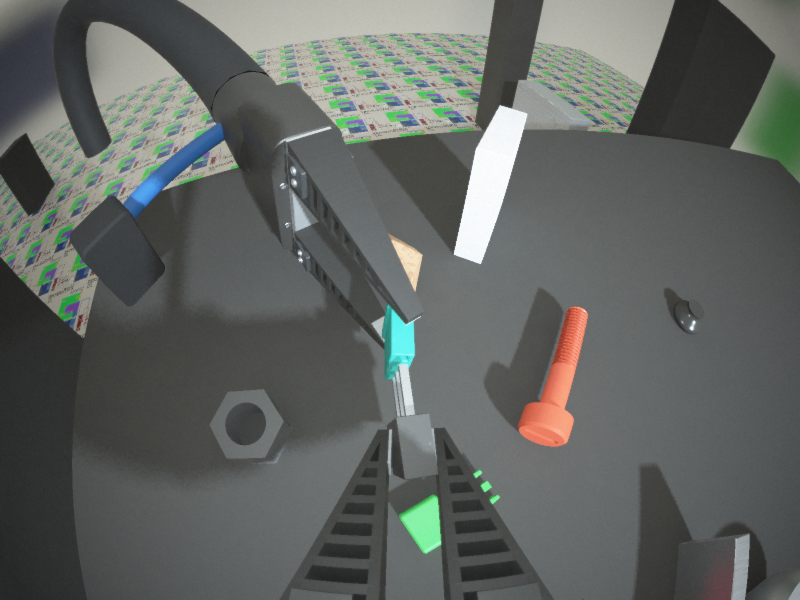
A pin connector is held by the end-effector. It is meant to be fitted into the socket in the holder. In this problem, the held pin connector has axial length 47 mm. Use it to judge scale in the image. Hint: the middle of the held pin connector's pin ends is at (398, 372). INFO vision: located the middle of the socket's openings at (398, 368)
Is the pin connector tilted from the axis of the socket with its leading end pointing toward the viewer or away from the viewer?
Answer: Toward

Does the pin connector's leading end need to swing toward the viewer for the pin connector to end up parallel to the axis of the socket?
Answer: No

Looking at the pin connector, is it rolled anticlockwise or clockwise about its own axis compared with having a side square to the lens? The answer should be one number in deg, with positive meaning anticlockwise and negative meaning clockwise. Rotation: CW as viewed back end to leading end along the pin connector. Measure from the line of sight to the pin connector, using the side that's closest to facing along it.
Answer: -10

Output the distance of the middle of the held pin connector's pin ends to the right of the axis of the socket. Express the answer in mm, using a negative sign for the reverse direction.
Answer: 0.3

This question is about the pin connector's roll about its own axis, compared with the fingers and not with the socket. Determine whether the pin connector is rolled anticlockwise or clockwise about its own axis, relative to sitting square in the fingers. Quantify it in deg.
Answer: Clockwise, 10°

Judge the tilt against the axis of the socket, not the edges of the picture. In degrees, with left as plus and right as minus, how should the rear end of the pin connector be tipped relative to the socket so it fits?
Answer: +7°

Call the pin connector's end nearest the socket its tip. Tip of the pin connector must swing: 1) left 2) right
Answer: 2
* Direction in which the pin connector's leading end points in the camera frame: [-0.13, -0.90, 0.41]
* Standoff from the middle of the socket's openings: 1.8 mm
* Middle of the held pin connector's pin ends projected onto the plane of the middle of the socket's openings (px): (398, 368)
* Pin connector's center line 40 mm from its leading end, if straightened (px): (399, 460)
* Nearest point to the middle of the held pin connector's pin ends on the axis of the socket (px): (398, 372)
